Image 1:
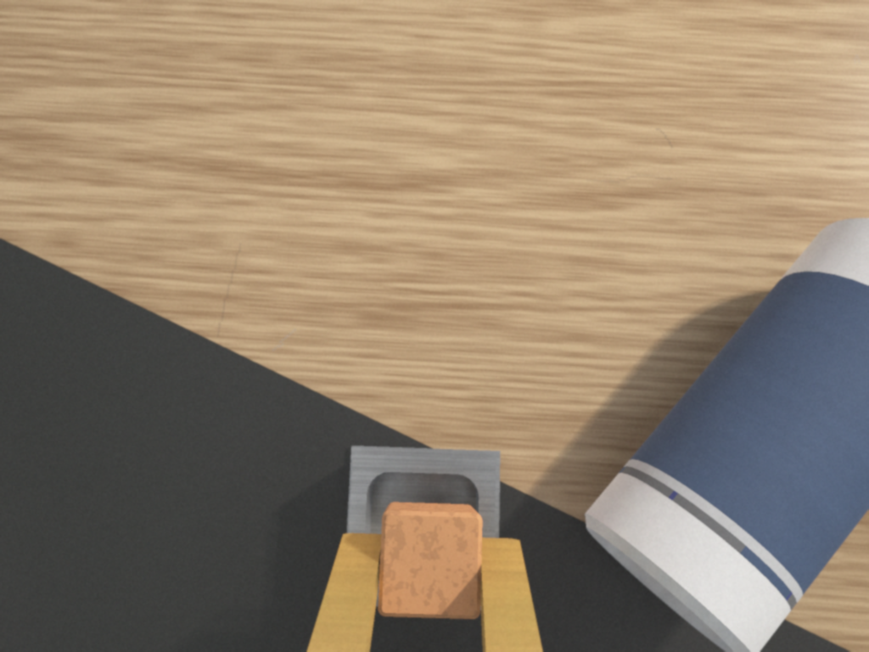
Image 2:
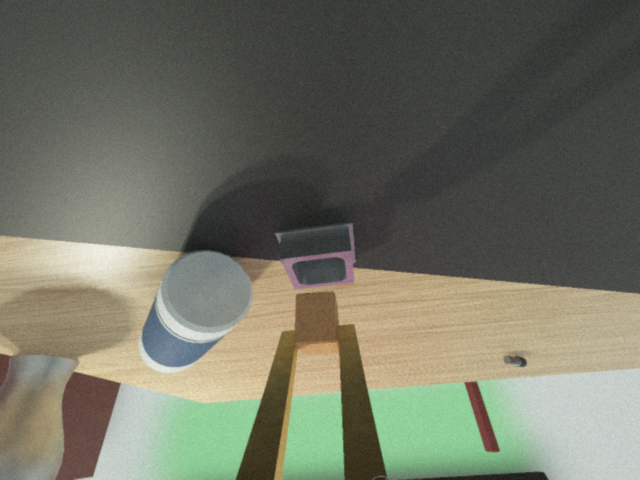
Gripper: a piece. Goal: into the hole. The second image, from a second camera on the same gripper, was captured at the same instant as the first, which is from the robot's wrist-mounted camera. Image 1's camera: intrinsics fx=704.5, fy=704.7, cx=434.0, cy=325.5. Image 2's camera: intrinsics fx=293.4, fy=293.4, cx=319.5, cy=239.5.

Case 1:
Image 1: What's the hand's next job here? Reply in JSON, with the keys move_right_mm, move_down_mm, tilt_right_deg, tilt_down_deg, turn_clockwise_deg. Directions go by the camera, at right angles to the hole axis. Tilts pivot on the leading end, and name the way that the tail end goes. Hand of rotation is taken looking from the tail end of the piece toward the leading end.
{"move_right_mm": -1.9, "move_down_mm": -1.8, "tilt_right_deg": -2, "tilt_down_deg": -1, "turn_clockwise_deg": 0}
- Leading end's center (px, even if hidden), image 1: (429, 547)
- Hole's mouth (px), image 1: (421, 530)
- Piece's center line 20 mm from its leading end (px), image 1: (430, 563)
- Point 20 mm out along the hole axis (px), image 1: (418, 541)
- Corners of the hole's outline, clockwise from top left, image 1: (367, 471), (479, 474), (476, 592), (362, 588)
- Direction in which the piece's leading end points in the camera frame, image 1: [-0.02, 0.18, 0.98]
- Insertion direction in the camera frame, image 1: [0.01, 0.19, 0.98]
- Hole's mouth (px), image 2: (320, 272)
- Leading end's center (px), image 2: (317, 299)
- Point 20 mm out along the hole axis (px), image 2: (323, 311)
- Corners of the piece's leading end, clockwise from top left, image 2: (296, 293), (333, 291), (336, 305), (303, 307)
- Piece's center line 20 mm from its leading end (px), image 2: (318, 345)
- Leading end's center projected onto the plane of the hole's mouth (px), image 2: (315, 270)
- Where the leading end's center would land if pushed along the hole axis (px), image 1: (430, 539)
